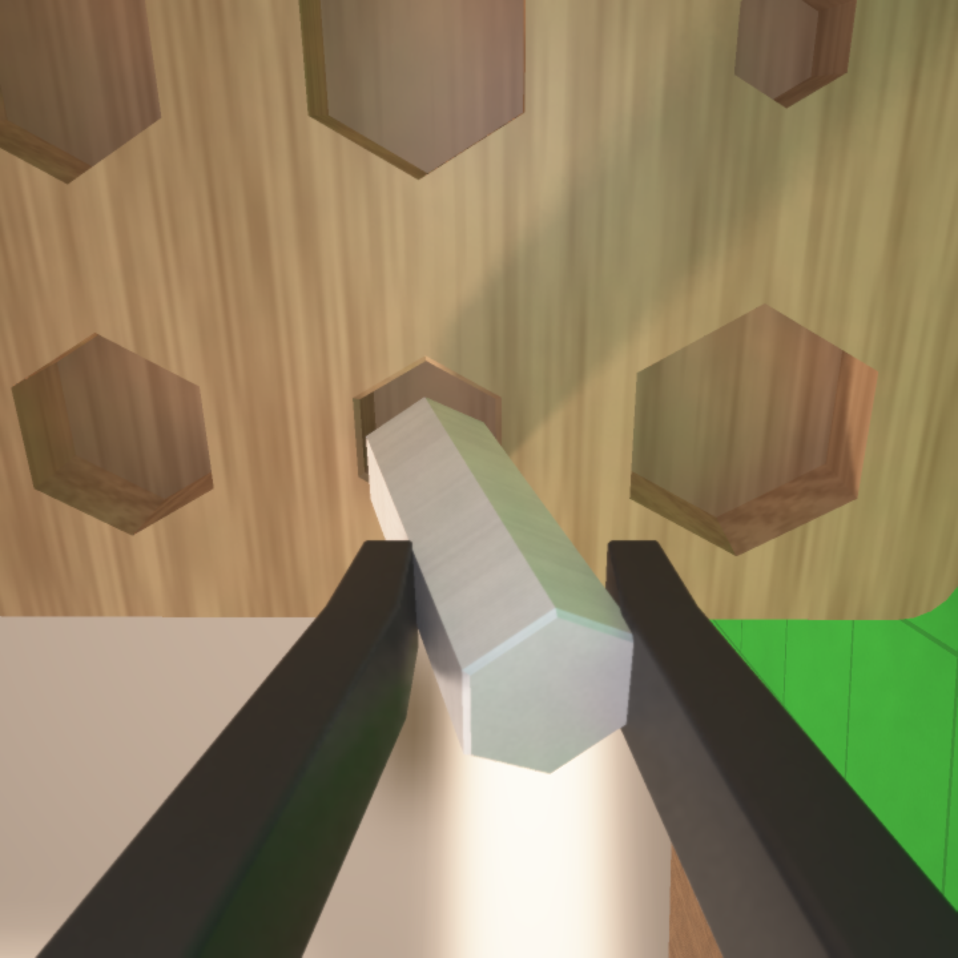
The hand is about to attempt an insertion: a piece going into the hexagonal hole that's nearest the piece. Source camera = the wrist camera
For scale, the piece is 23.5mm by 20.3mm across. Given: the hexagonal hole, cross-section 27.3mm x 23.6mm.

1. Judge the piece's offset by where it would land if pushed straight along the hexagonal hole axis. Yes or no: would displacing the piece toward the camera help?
Yes
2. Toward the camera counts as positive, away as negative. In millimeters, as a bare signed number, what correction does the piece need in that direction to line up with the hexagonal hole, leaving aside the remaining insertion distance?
3
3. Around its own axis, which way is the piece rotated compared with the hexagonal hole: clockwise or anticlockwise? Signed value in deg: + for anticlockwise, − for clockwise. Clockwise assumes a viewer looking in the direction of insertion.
0
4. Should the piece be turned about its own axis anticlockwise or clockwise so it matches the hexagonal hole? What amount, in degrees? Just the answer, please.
0°
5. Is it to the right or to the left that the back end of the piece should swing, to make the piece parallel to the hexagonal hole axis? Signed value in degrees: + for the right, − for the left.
-18
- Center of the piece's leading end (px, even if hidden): (426, 459)
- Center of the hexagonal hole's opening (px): (428, 438)
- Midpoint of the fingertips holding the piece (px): (510, 596)
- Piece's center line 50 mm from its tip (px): (514, 625)
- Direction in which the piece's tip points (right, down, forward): [-0.27, -0.43, 0.86]
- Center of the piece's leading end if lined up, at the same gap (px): (426, 444)
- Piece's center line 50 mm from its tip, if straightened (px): (390, 610)
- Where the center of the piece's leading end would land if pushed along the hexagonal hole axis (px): (427, 452)
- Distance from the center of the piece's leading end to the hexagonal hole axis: 3 mm
